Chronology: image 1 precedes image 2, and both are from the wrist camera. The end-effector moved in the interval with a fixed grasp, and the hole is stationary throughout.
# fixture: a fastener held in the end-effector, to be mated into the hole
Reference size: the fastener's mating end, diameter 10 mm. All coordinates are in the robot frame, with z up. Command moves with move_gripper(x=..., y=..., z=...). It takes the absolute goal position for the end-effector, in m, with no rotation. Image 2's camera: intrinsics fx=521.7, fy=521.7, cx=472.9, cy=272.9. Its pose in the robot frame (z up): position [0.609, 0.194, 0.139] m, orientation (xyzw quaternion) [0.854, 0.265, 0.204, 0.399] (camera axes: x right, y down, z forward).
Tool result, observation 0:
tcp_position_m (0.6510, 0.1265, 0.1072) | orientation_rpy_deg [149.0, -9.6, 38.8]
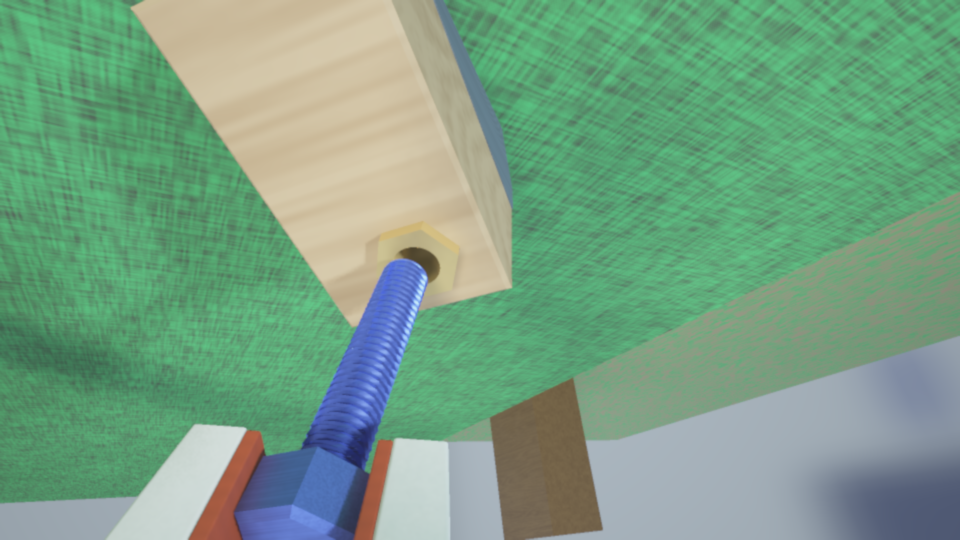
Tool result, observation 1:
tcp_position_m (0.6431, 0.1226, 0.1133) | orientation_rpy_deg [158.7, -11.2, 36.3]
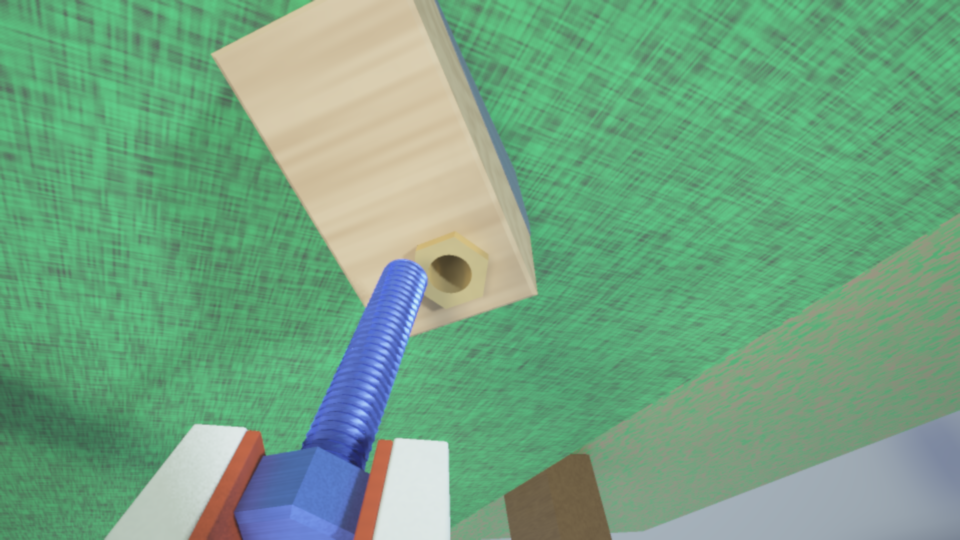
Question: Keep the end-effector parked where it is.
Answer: move_gripper(x=0.6431, y=0.1226, z=0.1133)
